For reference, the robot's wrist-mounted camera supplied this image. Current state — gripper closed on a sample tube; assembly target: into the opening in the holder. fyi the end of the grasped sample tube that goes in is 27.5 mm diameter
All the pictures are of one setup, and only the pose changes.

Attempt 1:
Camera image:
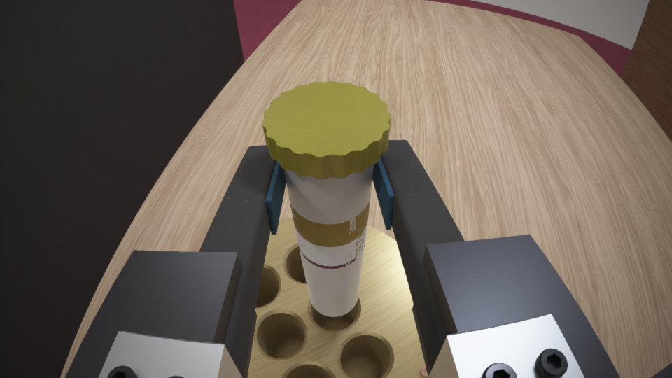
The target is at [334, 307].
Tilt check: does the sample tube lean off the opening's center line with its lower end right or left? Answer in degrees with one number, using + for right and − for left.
0

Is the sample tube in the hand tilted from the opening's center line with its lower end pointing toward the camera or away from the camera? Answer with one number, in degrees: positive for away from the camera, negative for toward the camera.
0

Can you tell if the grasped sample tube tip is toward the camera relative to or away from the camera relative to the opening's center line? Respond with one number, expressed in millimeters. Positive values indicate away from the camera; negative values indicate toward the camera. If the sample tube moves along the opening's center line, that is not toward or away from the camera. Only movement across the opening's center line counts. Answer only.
0.0
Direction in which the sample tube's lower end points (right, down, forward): [0.03, 0.66, 0.75]

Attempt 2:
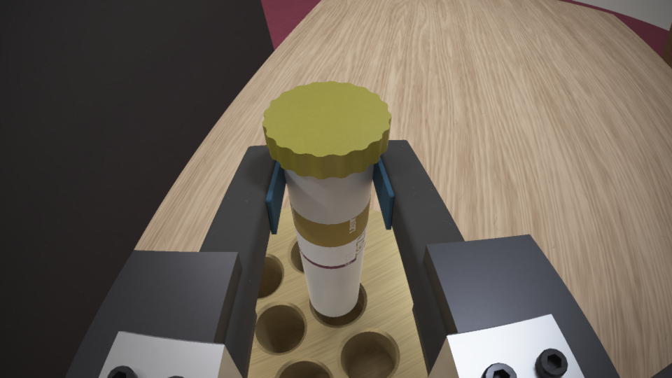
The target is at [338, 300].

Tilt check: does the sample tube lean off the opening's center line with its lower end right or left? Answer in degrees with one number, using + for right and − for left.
-7

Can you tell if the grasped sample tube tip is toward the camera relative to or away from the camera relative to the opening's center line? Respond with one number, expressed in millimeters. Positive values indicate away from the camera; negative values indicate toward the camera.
2.4
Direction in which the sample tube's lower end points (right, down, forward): [0.03, 0.66, 0.75]

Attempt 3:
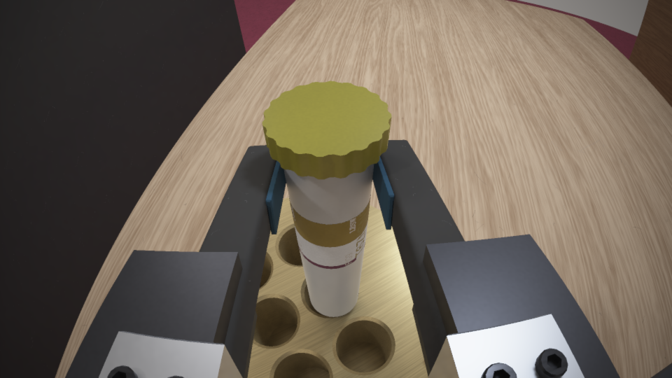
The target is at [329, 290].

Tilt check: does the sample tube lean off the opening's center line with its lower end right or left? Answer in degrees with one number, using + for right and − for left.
-3

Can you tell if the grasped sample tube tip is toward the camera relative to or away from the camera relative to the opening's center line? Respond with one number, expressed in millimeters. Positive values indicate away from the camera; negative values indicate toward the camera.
-3.7
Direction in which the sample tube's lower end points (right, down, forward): [0.03, 0.66, 0.75]

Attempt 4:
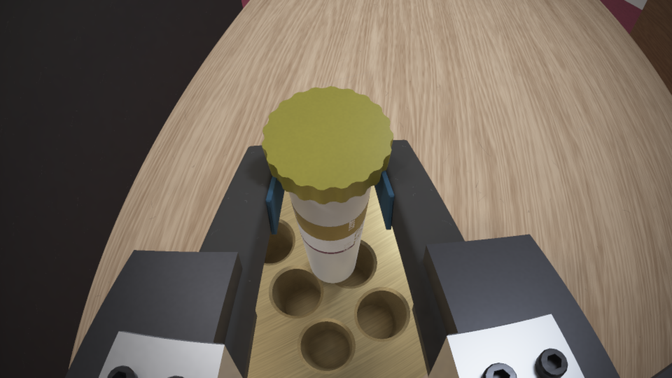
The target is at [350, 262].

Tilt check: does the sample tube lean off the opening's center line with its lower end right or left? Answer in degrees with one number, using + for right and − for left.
-1

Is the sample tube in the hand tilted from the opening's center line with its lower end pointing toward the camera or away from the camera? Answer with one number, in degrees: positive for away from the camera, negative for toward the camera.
2

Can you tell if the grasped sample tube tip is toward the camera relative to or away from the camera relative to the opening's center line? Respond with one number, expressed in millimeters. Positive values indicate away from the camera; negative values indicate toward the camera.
-1.4
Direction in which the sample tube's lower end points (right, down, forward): [0.02, 0.48, 0.88]

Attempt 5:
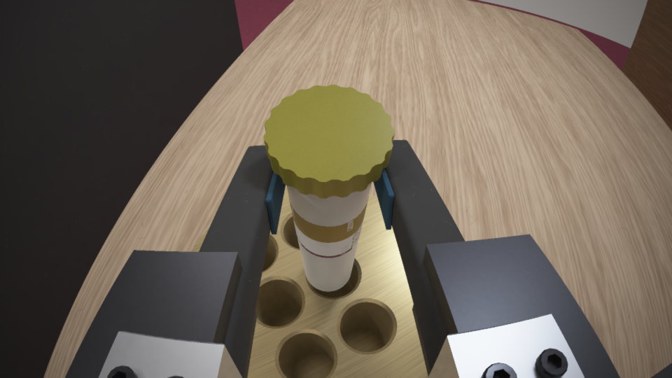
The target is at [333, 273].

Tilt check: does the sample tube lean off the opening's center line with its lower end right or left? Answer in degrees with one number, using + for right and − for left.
-1

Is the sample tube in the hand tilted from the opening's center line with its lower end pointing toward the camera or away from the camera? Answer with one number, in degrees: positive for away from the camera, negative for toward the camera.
10

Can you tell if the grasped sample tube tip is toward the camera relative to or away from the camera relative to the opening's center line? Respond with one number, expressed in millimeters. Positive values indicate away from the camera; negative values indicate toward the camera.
1.4
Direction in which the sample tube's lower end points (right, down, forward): [-0.01, 0.53, 0.85]

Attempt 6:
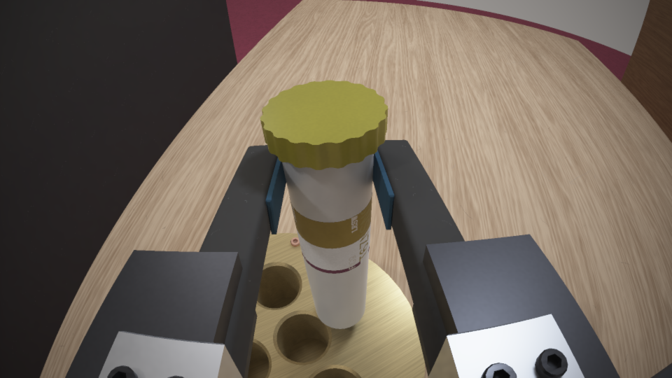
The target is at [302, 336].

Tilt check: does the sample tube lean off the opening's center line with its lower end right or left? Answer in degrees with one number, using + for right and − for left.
2

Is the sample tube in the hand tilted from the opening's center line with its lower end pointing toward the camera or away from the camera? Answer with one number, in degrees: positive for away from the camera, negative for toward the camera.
-3

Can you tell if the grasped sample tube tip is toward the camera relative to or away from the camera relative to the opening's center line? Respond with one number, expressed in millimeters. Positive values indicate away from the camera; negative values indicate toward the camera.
10.9
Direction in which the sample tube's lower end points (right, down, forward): [0.06, 0.72, 0.70]

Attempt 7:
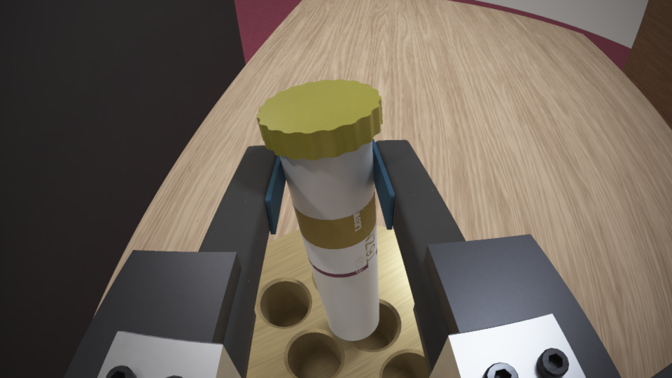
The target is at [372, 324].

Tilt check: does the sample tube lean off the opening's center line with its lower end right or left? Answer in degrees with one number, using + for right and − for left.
8

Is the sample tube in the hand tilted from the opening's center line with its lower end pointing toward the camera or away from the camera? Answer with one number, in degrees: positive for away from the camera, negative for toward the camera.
-7
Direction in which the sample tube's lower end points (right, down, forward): [0.13, 0.77, 0.63]

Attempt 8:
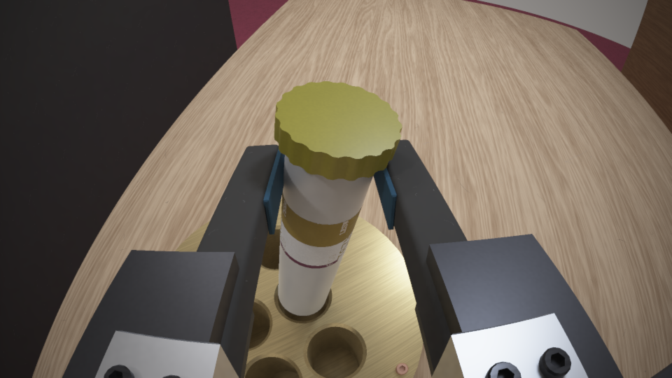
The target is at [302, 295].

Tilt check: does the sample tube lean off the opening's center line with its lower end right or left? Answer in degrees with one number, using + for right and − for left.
-10

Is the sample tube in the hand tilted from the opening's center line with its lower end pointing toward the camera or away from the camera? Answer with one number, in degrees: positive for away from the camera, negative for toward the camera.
3

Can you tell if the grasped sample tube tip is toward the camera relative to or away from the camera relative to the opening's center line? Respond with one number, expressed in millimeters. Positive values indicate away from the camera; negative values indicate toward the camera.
0.0
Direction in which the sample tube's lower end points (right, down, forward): [-0.15, 0.65, 0.74]
